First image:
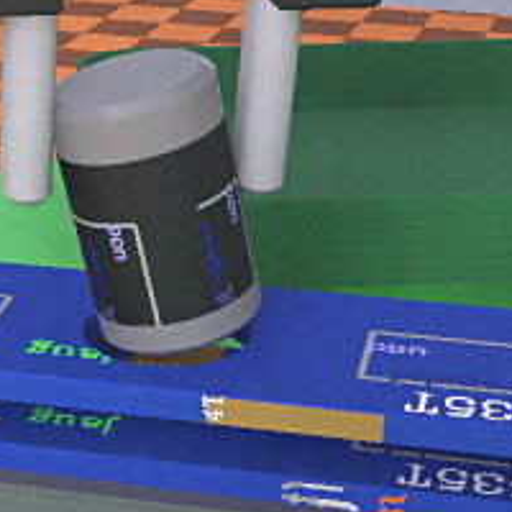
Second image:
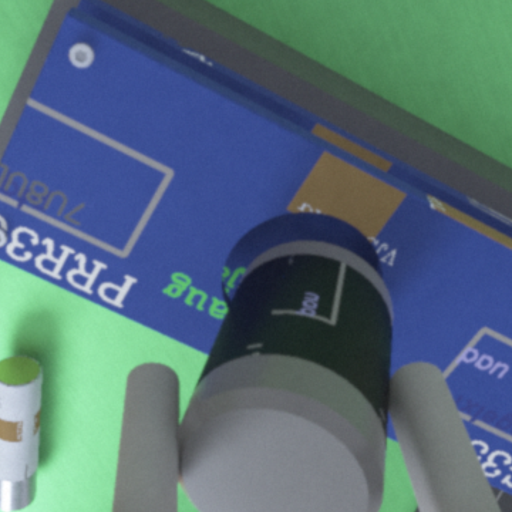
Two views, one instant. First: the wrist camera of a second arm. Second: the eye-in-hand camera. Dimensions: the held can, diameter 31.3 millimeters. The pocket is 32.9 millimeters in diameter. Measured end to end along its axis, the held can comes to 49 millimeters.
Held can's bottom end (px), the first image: (182, 320)
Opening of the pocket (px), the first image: (166, 331)
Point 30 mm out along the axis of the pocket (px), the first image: (169, 183)
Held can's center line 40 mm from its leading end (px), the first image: (138, 126)
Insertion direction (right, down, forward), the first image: [0.01, 0.88, 0.48]
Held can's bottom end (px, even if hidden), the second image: (313, 305)
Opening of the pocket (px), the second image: (301, 283)
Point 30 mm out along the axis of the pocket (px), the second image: (317, 377)
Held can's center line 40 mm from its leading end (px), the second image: (282, 440)
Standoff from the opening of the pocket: 0.32 cm
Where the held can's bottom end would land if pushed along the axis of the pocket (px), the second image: (311, 296)
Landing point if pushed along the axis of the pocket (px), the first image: (182, 336)
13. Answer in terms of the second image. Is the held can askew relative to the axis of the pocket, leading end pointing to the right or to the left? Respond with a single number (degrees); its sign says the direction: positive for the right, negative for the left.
13
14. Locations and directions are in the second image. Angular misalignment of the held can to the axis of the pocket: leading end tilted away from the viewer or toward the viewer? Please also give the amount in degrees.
Away, 3°
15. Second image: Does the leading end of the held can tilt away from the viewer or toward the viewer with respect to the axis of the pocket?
Away
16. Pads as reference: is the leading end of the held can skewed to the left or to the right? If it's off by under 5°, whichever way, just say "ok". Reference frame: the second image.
Right
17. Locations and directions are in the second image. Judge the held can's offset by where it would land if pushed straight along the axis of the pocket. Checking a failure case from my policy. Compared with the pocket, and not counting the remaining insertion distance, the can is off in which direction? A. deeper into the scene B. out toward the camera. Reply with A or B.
A
